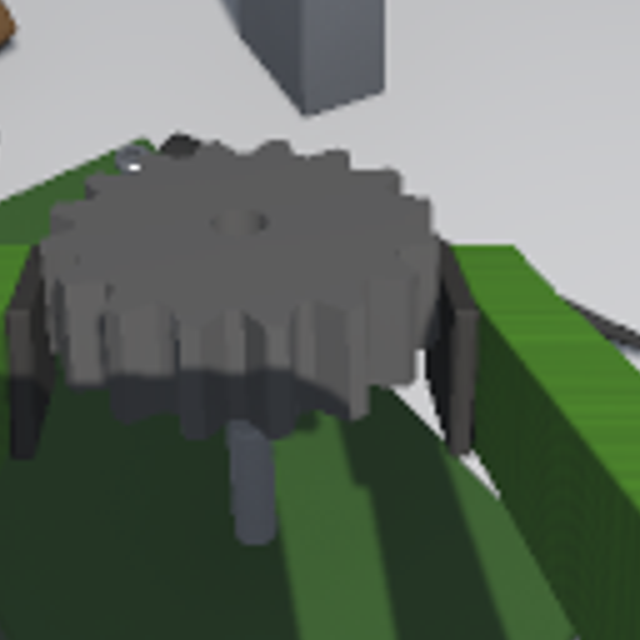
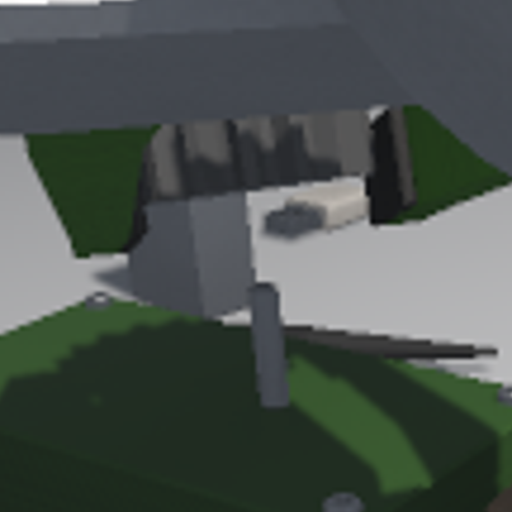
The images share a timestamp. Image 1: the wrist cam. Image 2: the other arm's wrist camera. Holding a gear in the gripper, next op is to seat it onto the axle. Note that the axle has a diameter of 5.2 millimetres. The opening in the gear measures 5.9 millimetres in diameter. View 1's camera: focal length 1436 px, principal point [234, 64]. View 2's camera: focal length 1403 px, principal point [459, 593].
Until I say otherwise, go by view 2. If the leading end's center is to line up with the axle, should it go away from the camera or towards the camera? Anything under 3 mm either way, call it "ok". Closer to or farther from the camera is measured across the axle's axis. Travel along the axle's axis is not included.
ok

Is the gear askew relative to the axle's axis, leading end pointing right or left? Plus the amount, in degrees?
3° right

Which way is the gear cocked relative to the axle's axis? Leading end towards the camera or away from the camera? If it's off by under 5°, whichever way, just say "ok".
towards
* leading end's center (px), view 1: [243, 323]
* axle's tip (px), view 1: [249, 418]
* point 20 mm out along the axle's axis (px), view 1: [241, 296]
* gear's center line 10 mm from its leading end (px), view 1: [240, 241]
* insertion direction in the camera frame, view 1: [0.04, 0.79, 0.61]
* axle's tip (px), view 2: [262, 286]
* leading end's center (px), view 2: [252, 190]
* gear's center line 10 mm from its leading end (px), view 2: [241, 125]
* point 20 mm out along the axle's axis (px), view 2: [248, 165]
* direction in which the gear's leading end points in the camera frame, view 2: [0.13, 0.95, 0.28]
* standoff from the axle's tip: 16 mm
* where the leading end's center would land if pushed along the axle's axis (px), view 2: [262, 286]
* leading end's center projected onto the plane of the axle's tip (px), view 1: [249, 420]

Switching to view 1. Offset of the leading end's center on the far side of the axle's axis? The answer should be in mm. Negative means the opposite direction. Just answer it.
0
